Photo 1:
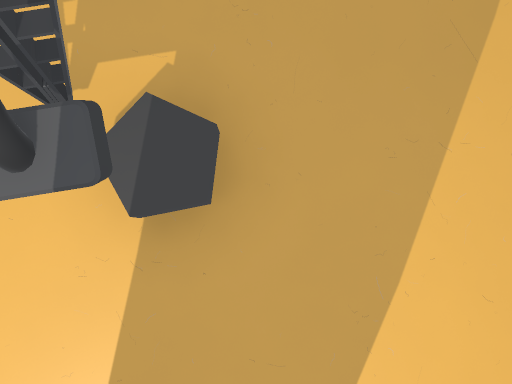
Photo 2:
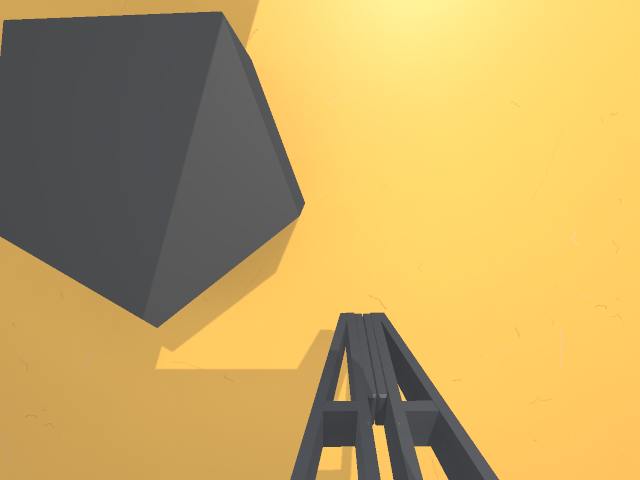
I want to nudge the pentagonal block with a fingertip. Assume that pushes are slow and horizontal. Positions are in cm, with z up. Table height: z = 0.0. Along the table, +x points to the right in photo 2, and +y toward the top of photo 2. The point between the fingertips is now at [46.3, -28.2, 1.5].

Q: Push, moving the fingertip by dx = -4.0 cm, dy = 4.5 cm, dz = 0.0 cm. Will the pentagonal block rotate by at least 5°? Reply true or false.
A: true

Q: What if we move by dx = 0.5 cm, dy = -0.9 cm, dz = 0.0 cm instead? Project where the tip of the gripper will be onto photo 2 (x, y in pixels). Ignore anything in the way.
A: [383, 360]

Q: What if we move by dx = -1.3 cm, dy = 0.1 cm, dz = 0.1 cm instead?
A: [307, 322]
